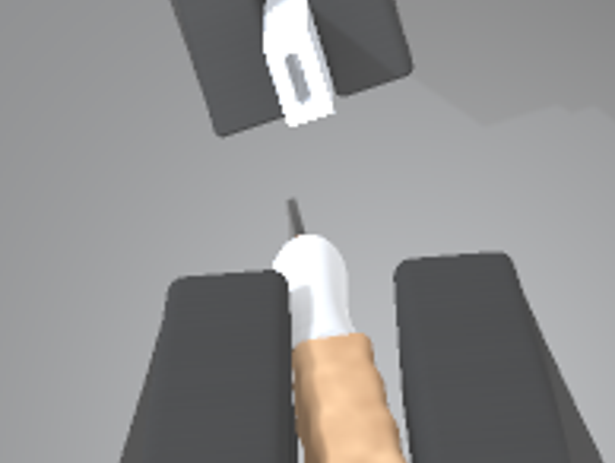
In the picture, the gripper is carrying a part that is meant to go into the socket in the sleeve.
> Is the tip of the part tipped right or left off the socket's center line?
Left
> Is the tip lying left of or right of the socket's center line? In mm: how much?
Left, 0.6 mm
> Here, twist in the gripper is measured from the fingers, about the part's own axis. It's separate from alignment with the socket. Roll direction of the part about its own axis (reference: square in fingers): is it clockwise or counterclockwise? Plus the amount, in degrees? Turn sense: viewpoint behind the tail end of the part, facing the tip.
0°
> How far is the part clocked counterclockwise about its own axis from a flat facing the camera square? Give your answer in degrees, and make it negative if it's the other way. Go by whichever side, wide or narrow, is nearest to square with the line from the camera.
-10
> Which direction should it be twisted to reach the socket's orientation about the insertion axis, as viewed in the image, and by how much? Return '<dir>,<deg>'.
counterclockwise,14
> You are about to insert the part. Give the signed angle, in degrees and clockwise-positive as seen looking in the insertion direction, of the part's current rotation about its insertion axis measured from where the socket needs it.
+14°
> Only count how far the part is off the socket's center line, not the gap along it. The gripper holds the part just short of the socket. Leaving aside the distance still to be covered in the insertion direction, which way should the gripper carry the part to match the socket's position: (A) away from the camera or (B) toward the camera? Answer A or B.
B
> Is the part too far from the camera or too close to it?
Too far from the camera, by 3.7 mm.
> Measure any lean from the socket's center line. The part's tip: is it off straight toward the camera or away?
Toward, by 2°.
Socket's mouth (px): (298, 79)
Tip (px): (293, 224)
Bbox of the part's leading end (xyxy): [286, 197, 299, 251]
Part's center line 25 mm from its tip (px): (337, 400)
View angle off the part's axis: 28°
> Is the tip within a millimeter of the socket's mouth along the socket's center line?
No
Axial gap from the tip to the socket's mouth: 25.1 mm
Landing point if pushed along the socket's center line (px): (292, 114)
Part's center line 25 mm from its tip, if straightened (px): (293, 388)
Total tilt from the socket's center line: 8°
